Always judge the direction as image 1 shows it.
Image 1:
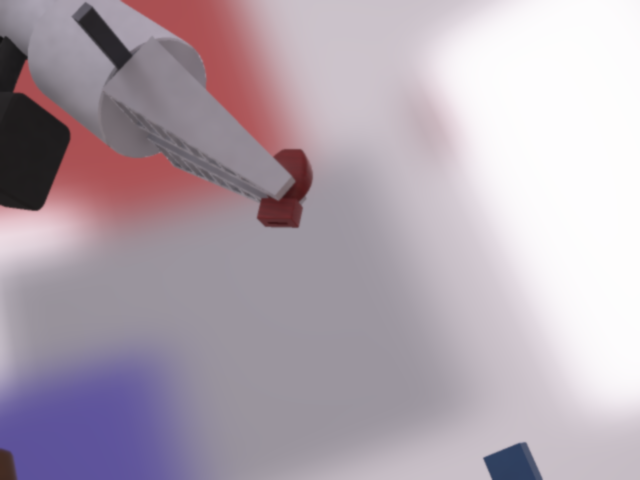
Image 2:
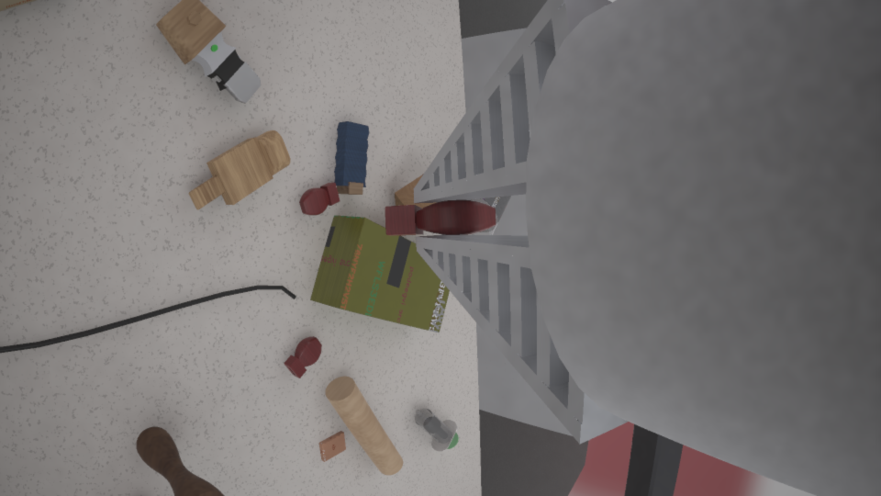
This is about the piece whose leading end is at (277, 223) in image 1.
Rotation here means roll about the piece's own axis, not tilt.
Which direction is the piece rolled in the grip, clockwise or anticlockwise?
Anticlockwise
